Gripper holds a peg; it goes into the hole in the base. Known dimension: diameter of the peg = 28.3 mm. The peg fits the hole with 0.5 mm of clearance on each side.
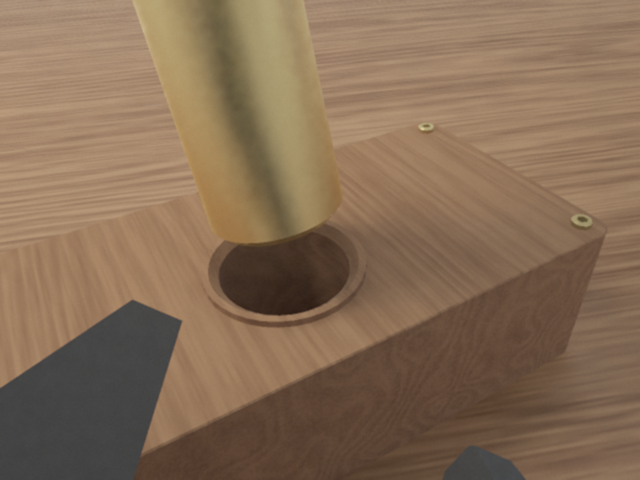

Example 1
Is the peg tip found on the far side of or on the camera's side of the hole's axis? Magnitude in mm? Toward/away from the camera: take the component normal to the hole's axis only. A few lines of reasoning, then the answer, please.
Tip at [278, 215], hole at [283, 261]
Gap along the axis ≈ 11.3 mm
Pushed straight in, it lands at [283, 257]
Its miss has a component of 4.6 px away from the camera
Scale that way ≈ 2.86 px/mm
Offset = 4.6 / 2.86 = 1.6 mm
Answer: 1.6 mm to the far side
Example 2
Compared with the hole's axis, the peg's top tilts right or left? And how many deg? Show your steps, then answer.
Tip at [278, 215]
30 mm back along its center line: [240, 73]
If it were straight, that would be at [264, 77]
The difference has a component of 24.0 px left
At about 5.55 px/mm, that's 24.0 / 5.55 = 4.3 mm
Its top leans asin(4.3 / 30) = 8° that way, so its tip points right
Answer: 8° left
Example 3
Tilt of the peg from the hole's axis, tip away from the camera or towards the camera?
Towards
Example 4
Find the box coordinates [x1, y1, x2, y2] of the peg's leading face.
[222, 189, 334, 246]
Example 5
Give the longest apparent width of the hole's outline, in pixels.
133
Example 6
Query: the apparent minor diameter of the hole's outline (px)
85
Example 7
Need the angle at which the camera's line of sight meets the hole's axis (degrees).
50
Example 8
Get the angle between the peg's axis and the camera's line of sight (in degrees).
64
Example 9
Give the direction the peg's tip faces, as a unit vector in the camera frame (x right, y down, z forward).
[0.20, 0.85, 0.49]
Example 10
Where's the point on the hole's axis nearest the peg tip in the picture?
[279, 220]
